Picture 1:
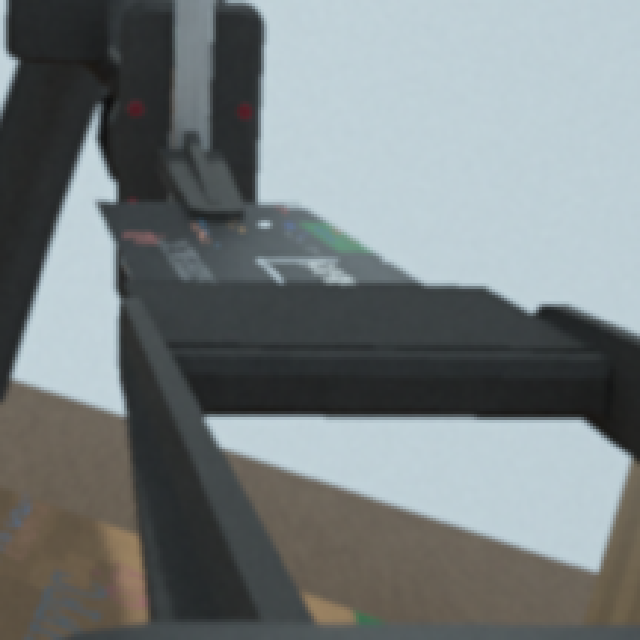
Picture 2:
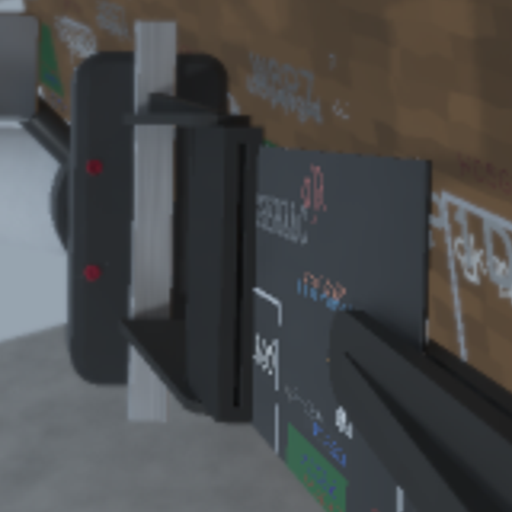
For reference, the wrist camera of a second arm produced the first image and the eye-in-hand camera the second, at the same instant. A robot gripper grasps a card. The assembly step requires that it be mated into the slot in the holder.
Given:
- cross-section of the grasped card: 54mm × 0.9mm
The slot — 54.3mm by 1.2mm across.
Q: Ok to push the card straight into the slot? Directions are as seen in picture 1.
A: Yes. It's lined up and straight, so push it straight in.

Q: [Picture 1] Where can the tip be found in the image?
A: [279, 284]

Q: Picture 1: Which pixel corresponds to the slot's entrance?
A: [302, 306]

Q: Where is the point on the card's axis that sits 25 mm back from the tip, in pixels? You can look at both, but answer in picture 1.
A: [248, 254]

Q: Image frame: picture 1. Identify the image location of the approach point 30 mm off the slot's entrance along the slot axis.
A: [261, 265]

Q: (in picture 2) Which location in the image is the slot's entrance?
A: [240, 275]

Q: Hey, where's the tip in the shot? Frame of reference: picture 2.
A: [257, 286]

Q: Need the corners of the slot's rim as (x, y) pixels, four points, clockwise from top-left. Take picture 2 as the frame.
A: [240, 149], [246, 149], [240, 401], [234, 401]

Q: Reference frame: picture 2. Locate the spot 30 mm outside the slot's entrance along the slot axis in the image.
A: [275, 297]

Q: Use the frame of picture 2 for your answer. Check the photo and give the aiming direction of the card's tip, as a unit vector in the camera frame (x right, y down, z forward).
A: [0.01, -0.03, 1.00]

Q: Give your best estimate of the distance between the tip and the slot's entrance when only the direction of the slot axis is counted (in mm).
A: 16

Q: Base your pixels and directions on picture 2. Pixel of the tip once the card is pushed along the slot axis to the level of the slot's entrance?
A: [240, 275]

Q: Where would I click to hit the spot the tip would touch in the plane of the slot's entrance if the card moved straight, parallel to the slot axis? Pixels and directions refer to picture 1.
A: [301, 306]
